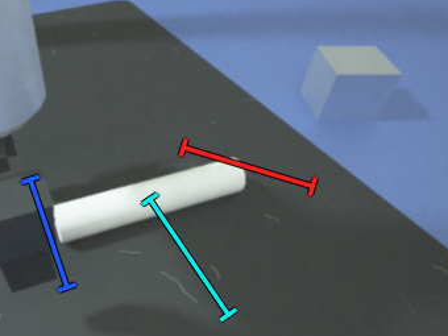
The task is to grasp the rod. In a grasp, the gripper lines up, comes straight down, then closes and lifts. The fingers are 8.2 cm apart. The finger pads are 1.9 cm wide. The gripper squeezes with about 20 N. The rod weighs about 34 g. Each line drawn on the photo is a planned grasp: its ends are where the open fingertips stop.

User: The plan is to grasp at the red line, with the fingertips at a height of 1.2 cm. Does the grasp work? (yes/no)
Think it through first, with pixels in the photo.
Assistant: Open fingertips: (183, 147) and (312, 186)
Way in: clear.
The fingers overlap it by 0.9 cm from their tips.
They only catch its edge, so the first finger pushes it aside.
Answer: no
